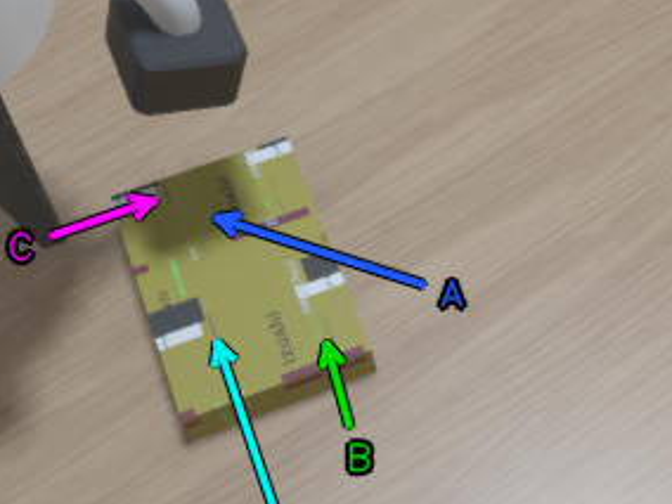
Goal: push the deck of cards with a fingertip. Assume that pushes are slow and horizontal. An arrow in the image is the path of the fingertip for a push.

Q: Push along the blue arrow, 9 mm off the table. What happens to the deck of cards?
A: It slides, and turns counterclockwise by about 30° (seen from above).

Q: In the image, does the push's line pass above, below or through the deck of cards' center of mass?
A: Above it

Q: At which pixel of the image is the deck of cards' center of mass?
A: (242, 283)

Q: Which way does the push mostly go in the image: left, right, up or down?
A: left

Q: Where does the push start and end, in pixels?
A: From (422, 284) to (217, 218)
